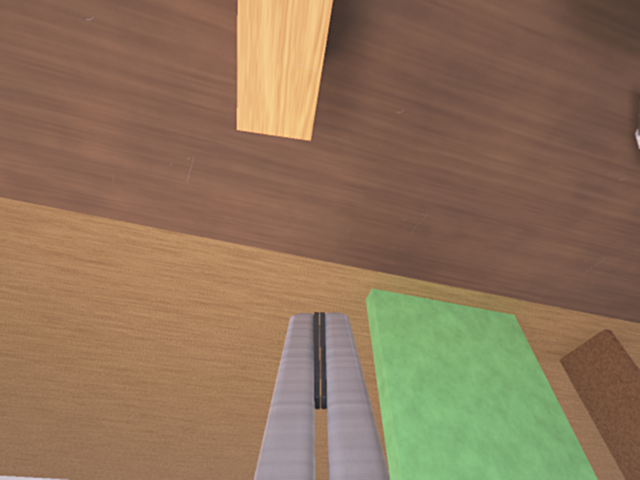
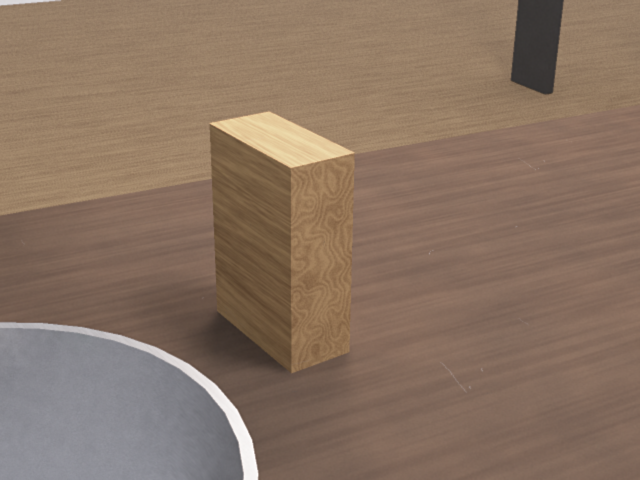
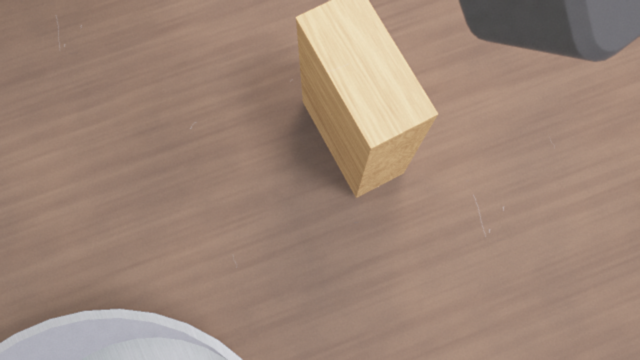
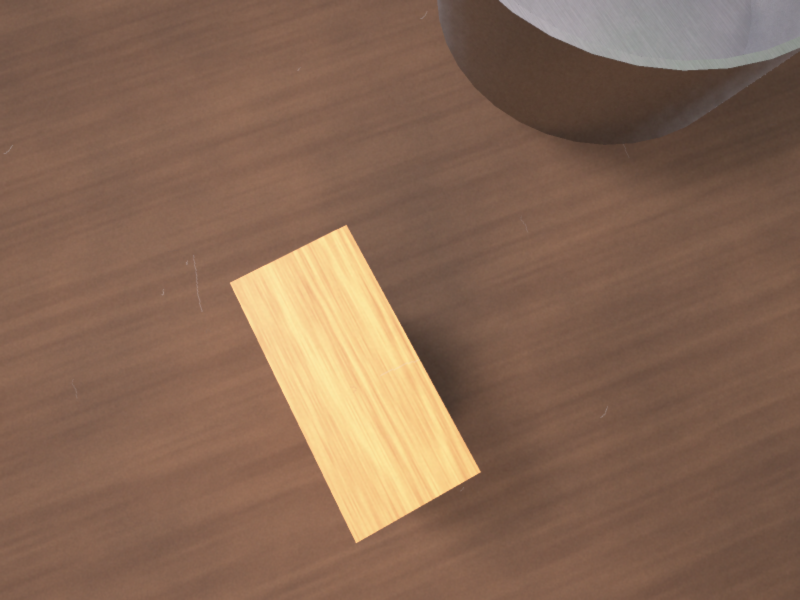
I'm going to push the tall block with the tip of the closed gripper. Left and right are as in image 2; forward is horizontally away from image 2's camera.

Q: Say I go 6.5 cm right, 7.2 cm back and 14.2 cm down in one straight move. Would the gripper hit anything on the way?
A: Yes.
